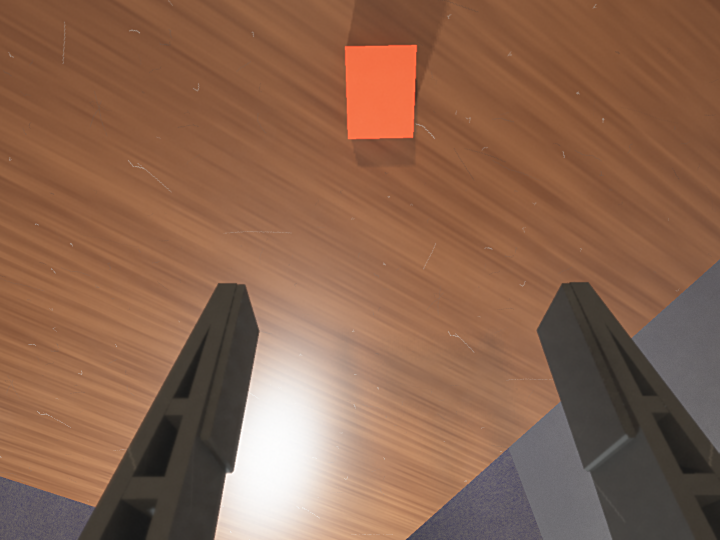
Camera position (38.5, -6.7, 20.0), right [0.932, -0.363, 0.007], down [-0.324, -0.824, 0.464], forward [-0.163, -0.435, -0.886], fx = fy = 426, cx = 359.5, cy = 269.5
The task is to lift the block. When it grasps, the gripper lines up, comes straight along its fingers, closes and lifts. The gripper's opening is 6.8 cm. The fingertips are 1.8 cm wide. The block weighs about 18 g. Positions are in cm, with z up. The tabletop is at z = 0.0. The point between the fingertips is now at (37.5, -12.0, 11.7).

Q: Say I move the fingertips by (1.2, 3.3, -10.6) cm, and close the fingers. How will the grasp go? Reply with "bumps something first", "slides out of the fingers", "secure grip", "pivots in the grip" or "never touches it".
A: secure grip

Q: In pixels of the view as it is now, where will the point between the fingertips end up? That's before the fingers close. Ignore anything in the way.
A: (378, 97)

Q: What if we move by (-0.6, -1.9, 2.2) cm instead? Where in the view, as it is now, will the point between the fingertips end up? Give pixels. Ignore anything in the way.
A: (411, 444)

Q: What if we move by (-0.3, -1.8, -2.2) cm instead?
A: (404, 316)

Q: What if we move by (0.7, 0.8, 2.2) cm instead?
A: (433, 326)

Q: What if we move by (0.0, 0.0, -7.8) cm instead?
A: (382, 199)

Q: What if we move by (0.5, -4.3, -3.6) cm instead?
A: (444, 343)

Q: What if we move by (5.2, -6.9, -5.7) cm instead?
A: (567, 324)

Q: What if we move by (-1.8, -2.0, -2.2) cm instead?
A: (359, 337)
